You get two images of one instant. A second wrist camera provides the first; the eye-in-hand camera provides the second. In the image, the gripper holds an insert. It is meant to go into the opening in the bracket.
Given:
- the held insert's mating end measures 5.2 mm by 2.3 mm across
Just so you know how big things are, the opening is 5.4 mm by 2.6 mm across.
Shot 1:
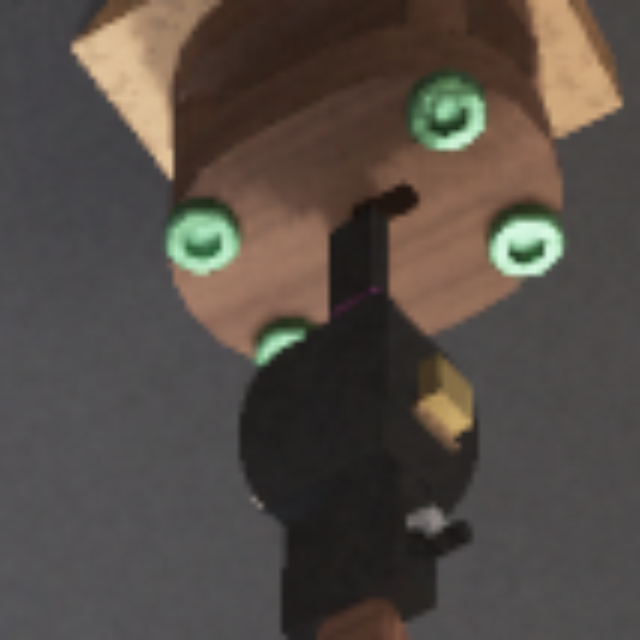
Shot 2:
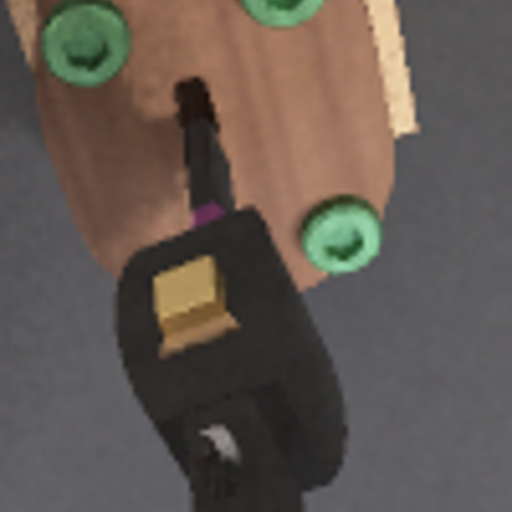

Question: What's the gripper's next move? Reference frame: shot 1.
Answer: Swing the insert's rear end 3 degrees right, pivoting on its tip. Turn it 8 degrees clockwise, as seen from its rear end. Move the insert 2.3 mm right and 1.1 mm to the near side. Then guide it straight in.

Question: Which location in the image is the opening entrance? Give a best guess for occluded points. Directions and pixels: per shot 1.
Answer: [385, 207]

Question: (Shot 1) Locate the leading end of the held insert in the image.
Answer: [358, 227]

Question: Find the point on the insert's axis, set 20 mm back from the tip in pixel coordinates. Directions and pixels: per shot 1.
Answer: [358, 394]

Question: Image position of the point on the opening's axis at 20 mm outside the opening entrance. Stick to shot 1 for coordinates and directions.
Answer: [400, 371]

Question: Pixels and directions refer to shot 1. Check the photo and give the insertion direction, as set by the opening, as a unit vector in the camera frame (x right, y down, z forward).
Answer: [-0.02, -0.79, 0.61]

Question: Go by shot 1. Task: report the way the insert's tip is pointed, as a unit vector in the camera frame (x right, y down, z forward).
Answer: [0.03, -0.80, 0.60]

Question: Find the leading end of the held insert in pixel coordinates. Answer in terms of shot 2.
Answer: [205, 145]

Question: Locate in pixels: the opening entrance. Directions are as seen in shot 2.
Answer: [195, 111]

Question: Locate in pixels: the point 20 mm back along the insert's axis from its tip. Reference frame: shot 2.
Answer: [228, 325]

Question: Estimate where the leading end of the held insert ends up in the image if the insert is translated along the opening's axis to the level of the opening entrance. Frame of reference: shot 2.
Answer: [204, 139]

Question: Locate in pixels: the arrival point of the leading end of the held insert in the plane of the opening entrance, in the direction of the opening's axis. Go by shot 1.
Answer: [358, 221]

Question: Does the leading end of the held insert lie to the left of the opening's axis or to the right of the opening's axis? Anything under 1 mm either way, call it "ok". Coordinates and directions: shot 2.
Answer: ok
